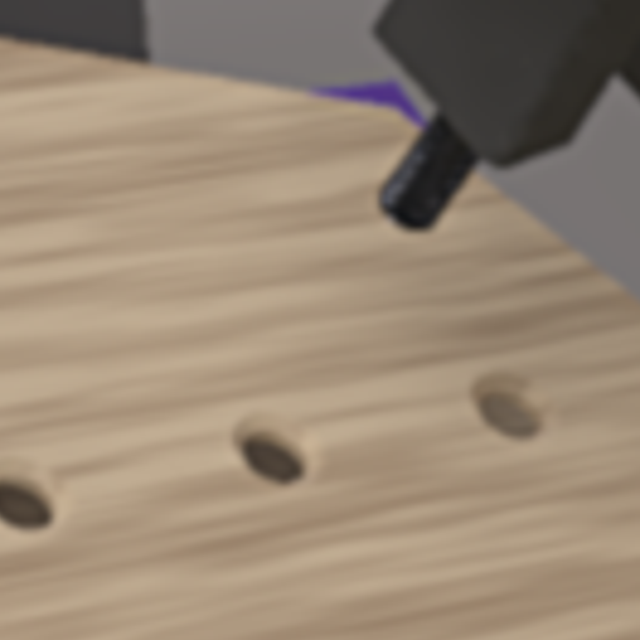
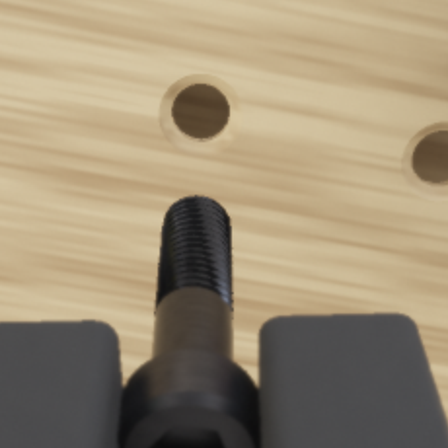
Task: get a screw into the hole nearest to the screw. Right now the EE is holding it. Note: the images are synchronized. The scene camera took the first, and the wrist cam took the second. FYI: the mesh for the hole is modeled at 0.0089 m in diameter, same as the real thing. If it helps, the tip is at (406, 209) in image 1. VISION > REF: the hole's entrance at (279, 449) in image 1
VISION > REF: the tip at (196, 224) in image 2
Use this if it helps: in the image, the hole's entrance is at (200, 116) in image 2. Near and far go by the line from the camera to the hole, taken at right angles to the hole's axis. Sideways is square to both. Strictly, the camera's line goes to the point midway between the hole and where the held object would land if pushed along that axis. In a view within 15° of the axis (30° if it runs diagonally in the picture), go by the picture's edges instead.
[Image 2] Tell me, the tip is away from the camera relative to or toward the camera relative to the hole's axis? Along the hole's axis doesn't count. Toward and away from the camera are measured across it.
away
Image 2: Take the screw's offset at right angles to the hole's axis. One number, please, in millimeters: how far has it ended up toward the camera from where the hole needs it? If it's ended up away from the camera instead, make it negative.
-0.7 mm
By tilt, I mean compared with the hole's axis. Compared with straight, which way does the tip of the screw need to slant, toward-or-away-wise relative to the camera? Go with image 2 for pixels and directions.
Away from the camera
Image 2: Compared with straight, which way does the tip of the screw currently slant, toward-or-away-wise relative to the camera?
Toward the camera
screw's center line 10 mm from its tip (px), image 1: (444, 154)
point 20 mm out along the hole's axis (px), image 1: (335, 338)
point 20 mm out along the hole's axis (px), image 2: (199, 157)
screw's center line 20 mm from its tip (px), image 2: (193, 323)
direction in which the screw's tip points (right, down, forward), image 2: [0.00, -0.58, 0.81]
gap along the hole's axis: 42.7 mm
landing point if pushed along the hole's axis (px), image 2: (200, 120)
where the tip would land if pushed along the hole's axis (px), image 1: (282, 452)
